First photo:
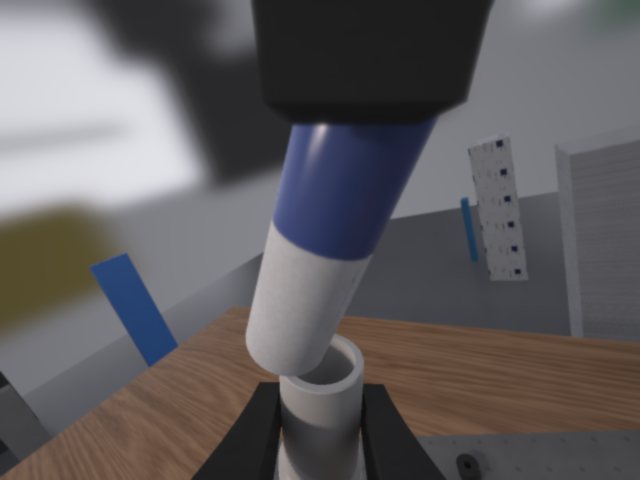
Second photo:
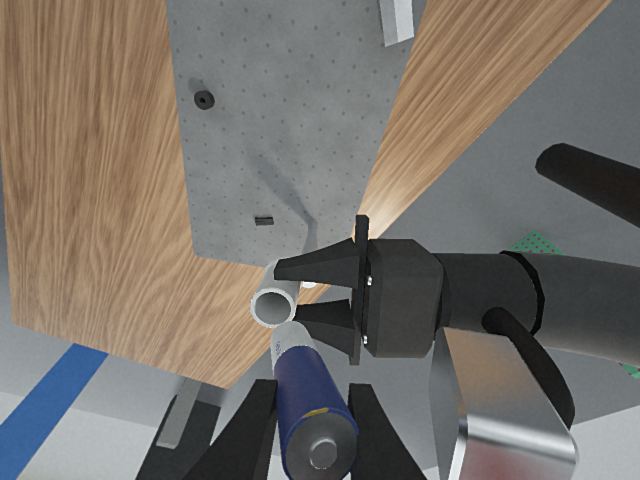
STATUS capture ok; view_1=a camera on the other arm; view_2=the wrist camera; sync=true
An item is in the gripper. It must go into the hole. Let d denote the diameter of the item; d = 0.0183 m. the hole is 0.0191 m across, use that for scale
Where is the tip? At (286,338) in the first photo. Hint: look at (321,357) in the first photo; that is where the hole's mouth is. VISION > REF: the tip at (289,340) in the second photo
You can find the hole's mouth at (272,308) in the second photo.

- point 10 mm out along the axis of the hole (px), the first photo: (321,326)
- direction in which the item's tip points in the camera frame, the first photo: [-0.29, 0.83, 0.48]
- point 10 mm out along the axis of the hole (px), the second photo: (268,320)
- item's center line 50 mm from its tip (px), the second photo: (310,407)
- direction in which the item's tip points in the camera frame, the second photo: [-0.23, 0.01, 0.97]
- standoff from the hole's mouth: 14.0 mm
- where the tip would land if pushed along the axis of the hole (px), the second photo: (293,322)
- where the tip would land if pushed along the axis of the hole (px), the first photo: (288,388)
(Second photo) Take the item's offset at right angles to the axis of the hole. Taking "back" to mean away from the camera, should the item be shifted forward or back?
forward
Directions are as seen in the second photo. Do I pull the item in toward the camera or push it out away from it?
Pull it in toward the camera, 5.0 mm.
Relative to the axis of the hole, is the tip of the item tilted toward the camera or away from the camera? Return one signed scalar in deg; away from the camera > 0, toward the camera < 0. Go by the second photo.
20
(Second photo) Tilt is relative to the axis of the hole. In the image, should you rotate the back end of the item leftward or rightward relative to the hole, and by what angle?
Leftward, 9°
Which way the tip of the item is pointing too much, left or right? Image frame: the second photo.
It points too much to the left.
